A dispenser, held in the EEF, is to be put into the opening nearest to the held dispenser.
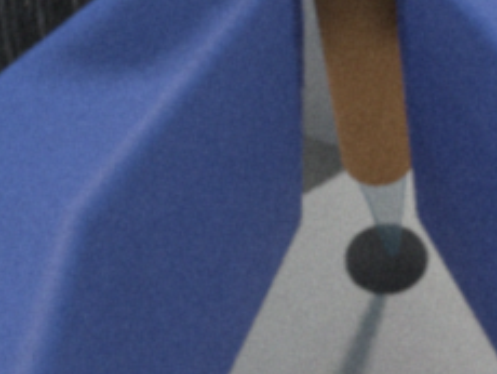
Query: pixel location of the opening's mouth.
(386, 258)

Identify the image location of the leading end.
(393, 251)

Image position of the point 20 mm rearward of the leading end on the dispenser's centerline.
(375, 132)

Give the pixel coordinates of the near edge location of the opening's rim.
(388, 295)

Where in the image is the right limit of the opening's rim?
(428, 256)

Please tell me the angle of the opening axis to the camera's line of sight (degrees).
33

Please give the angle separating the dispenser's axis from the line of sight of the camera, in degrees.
31

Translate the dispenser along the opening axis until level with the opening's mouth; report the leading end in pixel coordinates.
(393, 258)

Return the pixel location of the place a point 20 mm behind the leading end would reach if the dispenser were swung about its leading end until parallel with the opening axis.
(386, 121)

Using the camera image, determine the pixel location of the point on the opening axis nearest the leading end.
(386, 251)

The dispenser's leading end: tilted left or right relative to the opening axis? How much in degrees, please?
3° right

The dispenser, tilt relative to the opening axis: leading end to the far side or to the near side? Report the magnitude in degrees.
3° to the far side
